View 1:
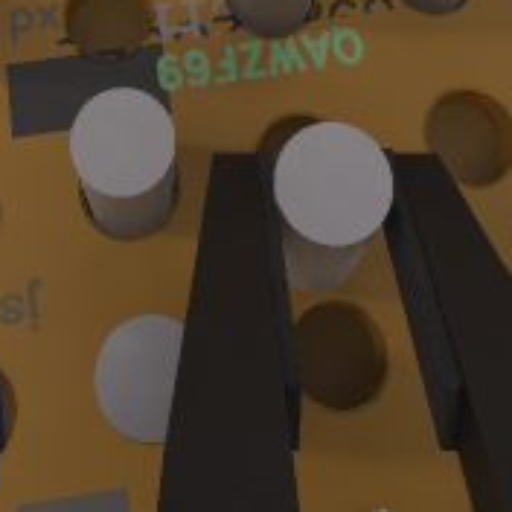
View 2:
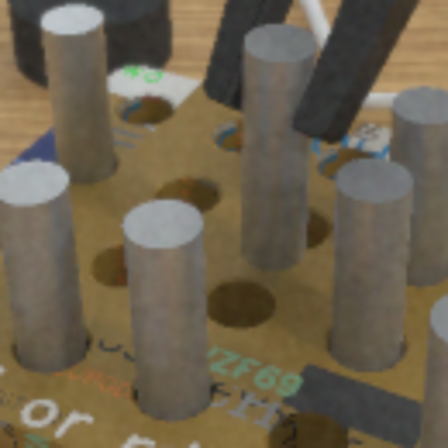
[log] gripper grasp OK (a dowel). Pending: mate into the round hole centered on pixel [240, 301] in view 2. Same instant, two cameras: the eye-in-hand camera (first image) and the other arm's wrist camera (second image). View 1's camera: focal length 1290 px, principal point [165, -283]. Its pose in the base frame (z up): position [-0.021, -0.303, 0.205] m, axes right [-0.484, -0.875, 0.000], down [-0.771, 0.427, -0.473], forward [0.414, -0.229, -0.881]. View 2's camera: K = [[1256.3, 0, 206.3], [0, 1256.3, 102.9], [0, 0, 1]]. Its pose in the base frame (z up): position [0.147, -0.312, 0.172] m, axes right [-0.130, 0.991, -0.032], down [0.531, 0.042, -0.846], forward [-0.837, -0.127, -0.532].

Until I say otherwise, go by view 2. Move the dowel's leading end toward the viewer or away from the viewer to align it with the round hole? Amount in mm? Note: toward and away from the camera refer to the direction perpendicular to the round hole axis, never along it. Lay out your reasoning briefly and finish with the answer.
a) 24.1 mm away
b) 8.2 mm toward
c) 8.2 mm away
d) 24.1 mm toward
Bottom at [273, 249], round hole at [240, 301]
Gap along the axis ≈ 4.1 mm
Pushed straight in, it lands at [273, 268]
Its miss has a component of 33.2 px away from the viewer
Scale that way ≈ 4.03 px/mm
Offset = 33.2 / 4.03 = 8.2 mm
Answer: b

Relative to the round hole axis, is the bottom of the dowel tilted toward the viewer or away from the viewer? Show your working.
If it were straight, the dowel would be seen about 51° from end-on
It's seen about 48° from end-on
Its upper end leans 51 - 48 = 3° toward the viewer, so its bottom points away from the viewer
Answer: away

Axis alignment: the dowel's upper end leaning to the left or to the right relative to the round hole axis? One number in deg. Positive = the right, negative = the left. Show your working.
Bottom at [273, 249]
30 mm back along its center line: [278, 98]
If it were straight, that would be at [272, 93]
The difference has a component of 6.1 px to the right
At about 6.66 px/mm, that's 6.1 / 6.66 = 0.9 mm
Its upper end leans asin(0.9 / 30) = 2° that way, so its bottom points to the left
Answer: 2
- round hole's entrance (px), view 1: [302, 161]
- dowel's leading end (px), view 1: [312, 242]
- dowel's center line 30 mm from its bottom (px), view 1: [327, 200]
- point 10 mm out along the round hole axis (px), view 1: [311, 146]
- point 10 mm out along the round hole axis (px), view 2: [239, 252]
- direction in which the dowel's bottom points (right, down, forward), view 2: [0.00, 0.82, 0.57]
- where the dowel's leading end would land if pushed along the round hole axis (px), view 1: [309, 246]

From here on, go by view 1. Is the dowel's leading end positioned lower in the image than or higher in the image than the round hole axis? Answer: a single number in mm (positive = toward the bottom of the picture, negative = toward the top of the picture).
9.9

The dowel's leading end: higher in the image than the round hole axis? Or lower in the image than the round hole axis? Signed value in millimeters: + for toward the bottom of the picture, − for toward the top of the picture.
9.9
